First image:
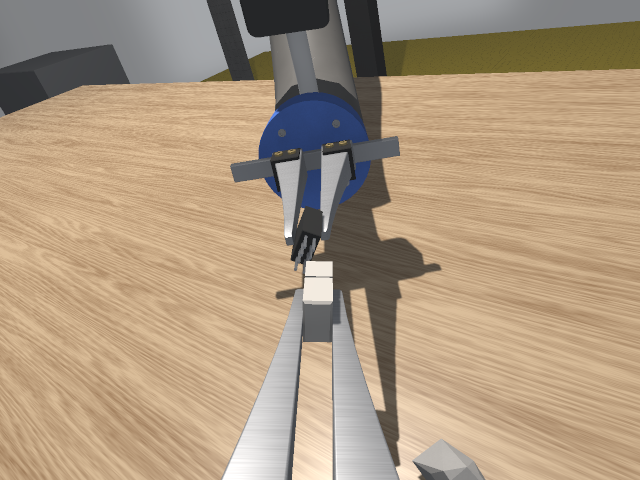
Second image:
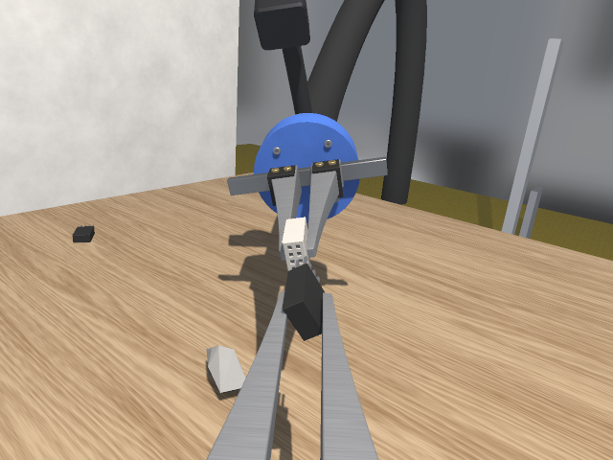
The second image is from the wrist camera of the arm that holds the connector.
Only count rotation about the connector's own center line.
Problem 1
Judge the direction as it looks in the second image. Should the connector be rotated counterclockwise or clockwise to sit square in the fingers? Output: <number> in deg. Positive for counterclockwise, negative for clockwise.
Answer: -30.2
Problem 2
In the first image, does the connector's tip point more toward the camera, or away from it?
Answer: Toward
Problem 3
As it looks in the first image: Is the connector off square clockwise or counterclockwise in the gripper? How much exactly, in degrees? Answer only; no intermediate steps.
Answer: Clockwise, 30.2°
